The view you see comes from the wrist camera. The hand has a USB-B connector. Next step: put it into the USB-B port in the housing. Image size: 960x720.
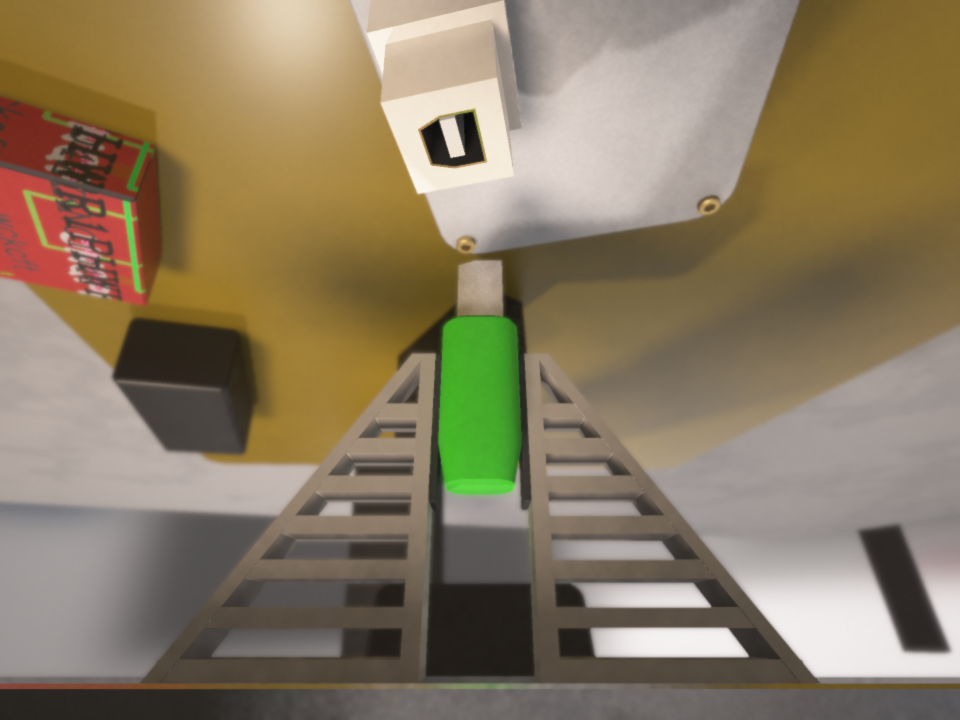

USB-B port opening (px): (452, 142)
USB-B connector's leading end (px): (480, 274)
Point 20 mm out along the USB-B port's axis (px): (455, 251)
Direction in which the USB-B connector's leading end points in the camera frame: [0.00, -0.88, 0.48]
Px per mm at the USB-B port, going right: 6.9
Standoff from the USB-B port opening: 7.4 mm
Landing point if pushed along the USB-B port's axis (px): (478, 241)

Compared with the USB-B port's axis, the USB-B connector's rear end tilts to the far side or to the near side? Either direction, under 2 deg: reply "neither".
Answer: neither

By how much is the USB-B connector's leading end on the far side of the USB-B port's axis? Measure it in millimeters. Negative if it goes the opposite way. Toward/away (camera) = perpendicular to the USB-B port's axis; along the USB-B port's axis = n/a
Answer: 21.5

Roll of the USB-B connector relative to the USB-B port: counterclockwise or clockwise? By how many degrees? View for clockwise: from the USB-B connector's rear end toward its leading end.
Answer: Clockwise, 11 deg

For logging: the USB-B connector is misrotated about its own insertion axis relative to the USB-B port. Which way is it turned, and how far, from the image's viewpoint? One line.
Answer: clockwise 11 degrees

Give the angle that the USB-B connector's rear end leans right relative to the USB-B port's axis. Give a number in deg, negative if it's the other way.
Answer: -2

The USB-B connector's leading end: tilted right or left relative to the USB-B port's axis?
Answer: Right

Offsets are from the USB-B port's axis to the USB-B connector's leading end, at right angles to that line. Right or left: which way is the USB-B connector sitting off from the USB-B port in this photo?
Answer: right
